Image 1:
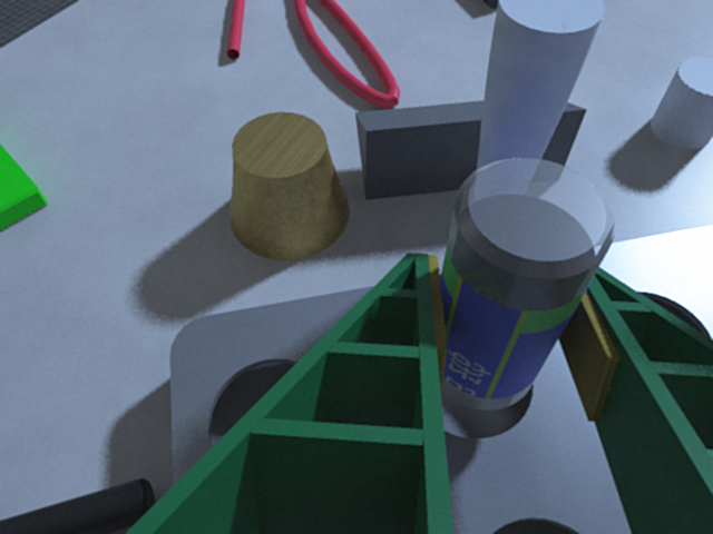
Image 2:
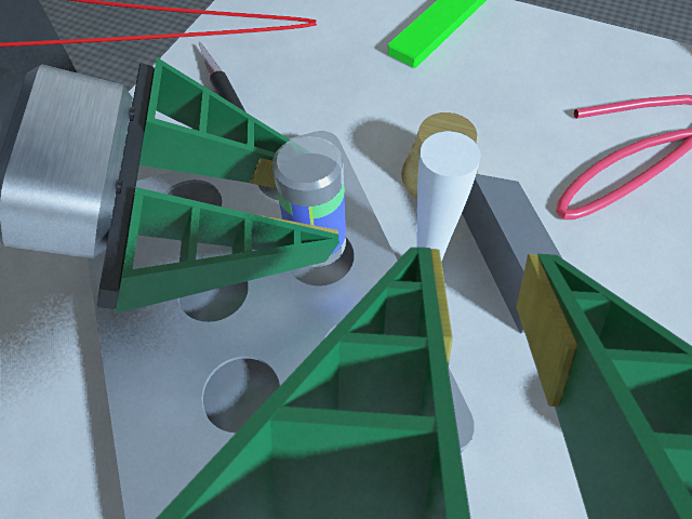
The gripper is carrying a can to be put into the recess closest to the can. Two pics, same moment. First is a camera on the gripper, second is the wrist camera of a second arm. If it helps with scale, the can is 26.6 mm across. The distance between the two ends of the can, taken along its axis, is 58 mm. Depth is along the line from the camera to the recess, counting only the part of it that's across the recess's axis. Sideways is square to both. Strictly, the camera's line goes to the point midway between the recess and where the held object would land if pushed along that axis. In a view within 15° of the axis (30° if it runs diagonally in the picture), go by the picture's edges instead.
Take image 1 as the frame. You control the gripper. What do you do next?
It's lined up and straight, so guide it straight in.
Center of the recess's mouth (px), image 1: [470, 377]
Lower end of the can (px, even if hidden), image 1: [479, 361]
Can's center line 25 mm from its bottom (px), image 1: [498, 309]
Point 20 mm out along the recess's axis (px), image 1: [483, 341]
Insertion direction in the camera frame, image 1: [0.01, 0.58, 0.82]
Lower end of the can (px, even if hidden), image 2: [316, 244]
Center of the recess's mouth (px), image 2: [319, 255]
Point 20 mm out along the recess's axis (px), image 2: [317, 232]
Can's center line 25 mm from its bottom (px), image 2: [313, 212]
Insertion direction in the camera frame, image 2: [0.02, 0.52, 0.85]
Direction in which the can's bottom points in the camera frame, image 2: [0.02, 0.52, 0.85]
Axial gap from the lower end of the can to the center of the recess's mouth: 11 mm
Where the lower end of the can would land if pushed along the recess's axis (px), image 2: [318, 256]
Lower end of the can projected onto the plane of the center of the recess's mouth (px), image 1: [472, 380]
